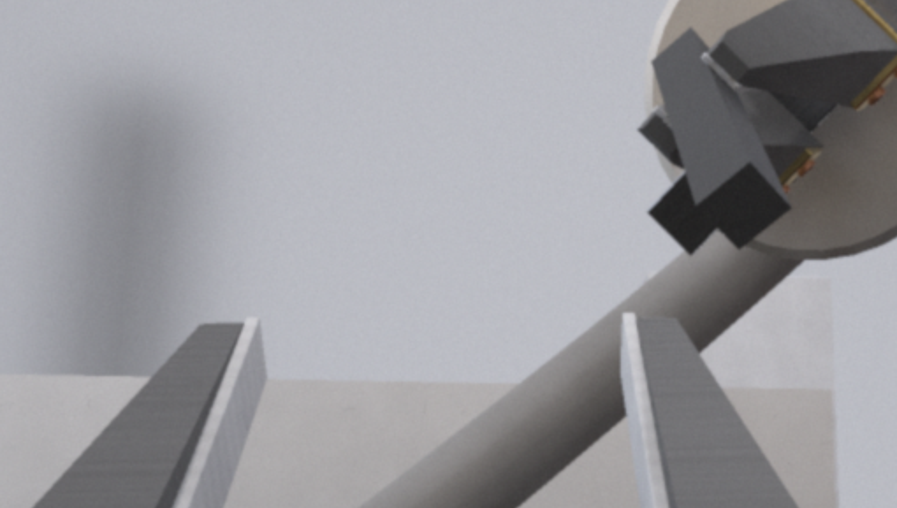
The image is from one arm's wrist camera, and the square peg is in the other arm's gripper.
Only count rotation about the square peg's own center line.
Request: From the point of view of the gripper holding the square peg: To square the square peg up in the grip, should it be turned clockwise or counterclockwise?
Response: Clockwise

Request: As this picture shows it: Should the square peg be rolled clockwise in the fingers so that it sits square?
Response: No

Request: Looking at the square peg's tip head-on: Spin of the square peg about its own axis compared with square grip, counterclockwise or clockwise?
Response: Clockwise
